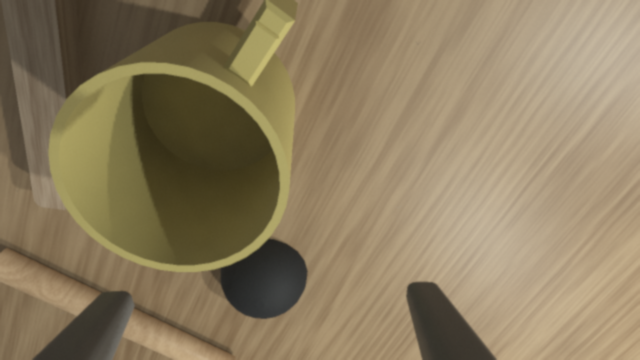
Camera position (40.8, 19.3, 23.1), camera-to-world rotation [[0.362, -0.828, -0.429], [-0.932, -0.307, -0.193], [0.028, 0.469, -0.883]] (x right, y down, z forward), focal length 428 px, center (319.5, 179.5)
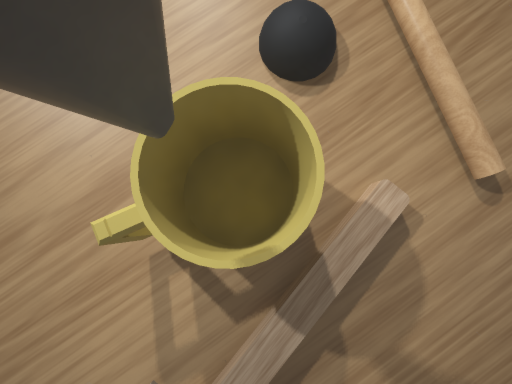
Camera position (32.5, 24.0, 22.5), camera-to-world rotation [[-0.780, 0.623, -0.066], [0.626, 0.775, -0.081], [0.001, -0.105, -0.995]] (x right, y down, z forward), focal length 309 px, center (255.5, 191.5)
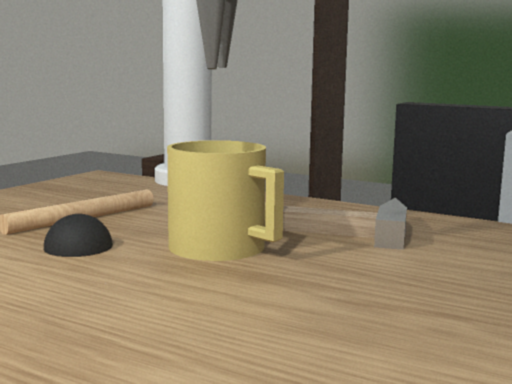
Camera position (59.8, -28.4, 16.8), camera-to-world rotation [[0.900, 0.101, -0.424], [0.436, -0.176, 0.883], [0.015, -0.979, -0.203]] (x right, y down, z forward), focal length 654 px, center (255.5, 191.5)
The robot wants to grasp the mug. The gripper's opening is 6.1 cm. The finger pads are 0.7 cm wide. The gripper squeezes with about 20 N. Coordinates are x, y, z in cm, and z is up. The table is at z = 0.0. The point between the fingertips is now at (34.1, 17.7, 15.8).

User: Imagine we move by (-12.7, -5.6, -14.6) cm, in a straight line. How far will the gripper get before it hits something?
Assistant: About 17.9 cm

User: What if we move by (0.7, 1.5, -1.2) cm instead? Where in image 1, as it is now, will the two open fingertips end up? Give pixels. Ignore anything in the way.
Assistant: (90, 225) and (351, 218)

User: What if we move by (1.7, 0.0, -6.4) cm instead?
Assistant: (210, 127) and (390, 123)

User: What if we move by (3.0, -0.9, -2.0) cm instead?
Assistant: (223, 161) and (477, 154)

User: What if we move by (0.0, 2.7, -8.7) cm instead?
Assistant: (142, 122) and (299, 118)

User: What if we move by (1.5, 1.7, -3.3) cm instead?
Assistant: (120, 156) and (348, 150)

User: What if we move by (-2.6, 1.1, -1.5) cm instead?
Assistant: (96, 318) and (319, 311)

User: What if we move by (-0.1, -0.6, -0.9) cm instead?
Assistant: (169, 284) and (418, 276)
